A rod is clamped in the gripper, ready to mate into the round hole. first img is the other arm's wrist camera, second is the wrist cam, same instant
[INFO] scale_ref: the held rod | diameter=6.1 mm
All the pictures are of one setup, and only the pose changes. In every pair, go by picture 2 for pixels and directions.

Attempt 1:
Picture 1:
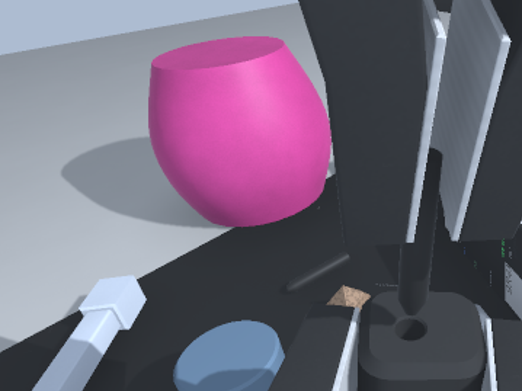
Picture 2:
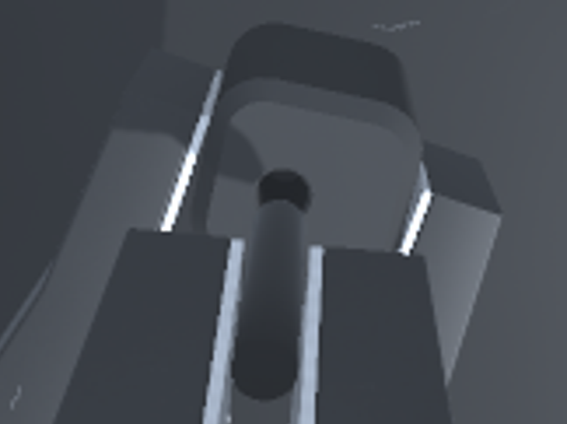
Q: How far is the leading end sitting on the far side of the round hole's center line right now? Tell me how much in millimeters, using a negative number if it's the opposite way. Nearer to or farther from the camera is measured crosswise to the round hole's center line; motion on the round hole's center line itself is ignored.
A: 0.0
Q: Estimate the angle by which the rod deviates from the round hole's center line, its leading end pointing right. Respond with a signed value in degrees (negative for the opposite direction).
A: 0
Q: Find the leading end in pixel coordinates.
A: (280, 211)
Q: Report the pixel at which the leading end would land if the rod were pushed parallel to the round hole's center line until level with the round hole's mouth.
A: (282, 195)
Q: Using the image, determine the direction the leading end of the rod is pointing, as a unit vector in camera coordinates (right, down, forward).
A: [-0.03, -0.23, 0.97]

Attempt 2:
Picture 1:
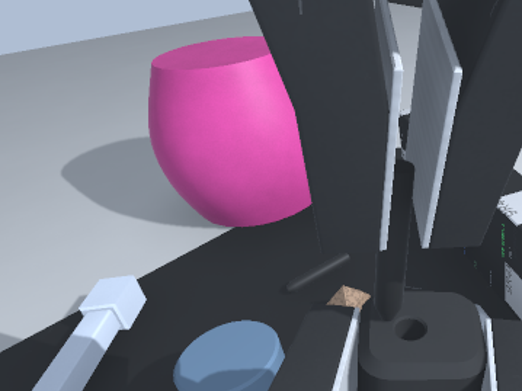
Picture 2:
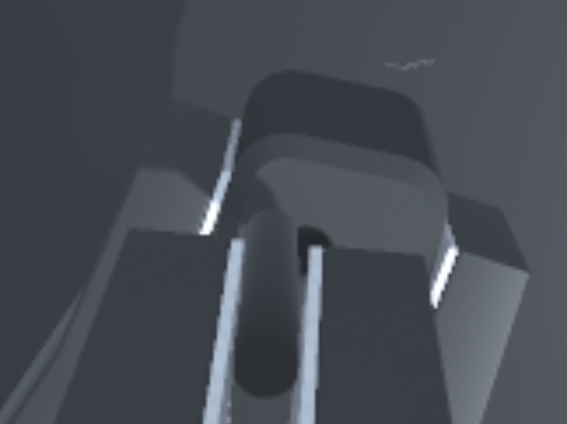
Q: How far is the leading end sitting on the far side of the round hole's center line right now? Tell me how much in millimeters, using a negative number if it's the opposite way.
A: -3.8
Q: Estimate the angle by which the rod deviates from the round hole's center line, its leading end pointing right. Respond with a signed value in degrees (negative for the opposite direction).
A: -1
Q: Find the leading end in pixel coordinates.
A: (272, 222)
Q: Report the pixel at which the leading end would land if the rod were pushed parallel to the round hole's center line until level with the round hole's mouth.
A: (272, 221)
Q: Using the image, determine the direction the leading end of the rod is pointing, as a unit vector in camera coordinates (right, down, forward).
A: [-0.06, -0.18, 0.98]

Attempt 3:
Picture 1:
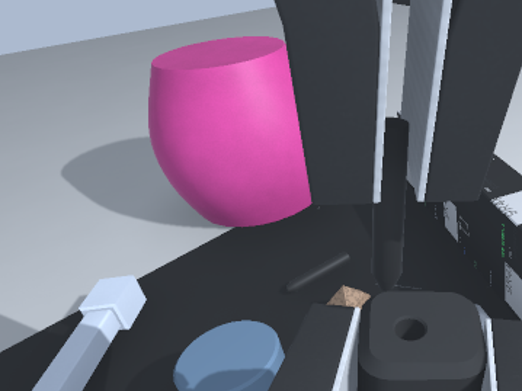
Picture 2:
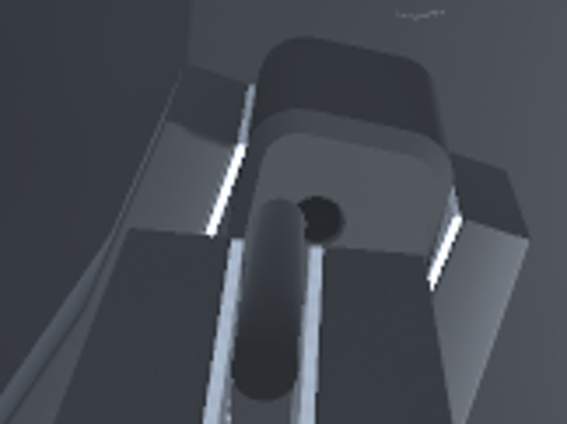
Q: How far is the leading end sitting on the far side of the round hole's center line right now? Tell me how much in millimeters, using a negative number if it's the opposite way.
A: -5.2
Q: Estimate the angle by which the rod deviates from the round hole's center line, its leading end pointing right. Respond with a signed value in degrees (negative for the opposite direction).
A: 0
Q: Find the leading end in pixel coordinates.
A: (280, 210)
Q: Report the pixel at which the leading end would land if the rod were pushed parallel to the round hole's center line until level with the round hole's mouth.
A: (283, 181)
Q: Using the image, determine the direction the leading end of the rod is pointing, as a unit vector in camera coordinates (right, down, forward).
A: [-0.03, -0.23, 0.97]

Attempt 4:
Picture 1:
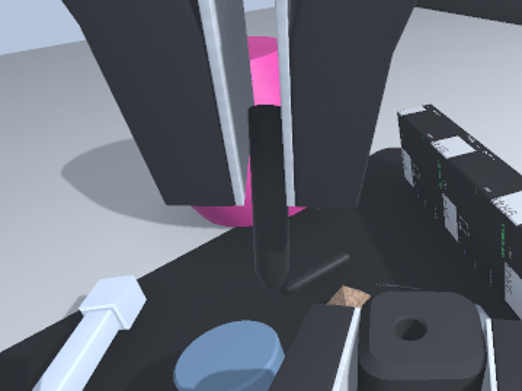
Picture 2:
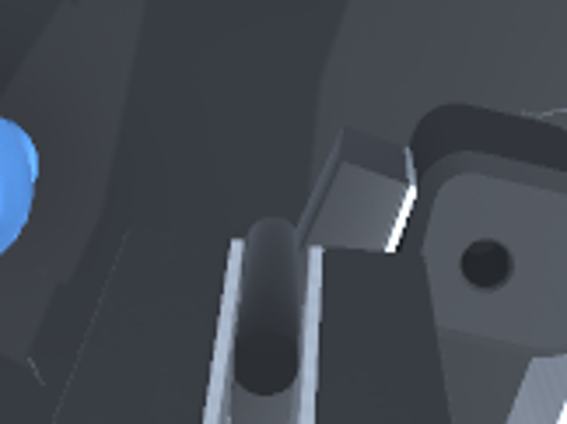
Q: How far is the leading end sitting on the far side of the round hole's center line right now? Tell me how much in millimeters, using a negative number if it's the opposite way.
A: -8.0
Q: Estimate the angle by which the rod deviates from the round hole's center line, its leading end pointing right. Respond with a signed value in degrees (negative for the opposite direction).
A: -4
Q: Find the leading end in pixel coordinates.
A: (273, 231)
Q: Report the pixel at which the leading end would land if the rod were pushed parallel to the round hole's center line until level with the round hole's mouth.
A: (280, 204)
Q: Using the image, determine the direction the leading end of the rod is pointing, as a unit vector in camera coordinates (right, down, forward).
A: [-0.05, -0.14, 0.99]

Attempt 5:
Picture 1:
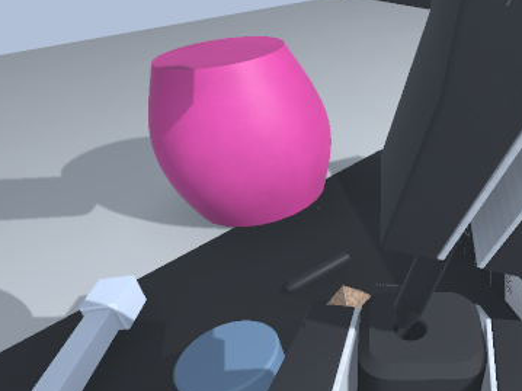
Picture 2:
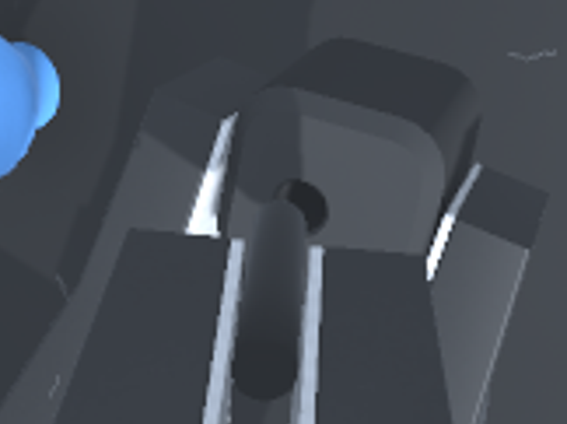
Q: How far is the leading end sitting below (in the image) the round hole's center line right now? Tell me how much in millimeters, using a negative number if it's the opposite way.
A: 0.0
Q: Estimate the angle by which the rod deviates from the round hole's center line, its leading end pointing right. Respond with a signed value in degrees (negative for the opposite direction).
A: -16
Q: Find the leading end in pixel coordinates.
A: (280, 211)
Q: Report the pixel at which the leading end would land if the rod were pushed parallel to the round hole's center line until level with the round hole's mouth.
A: (285, 206)
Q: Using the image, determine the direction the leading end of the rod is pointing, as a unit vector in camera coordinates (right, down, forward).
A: [-0.03, -0.23, 0.97]
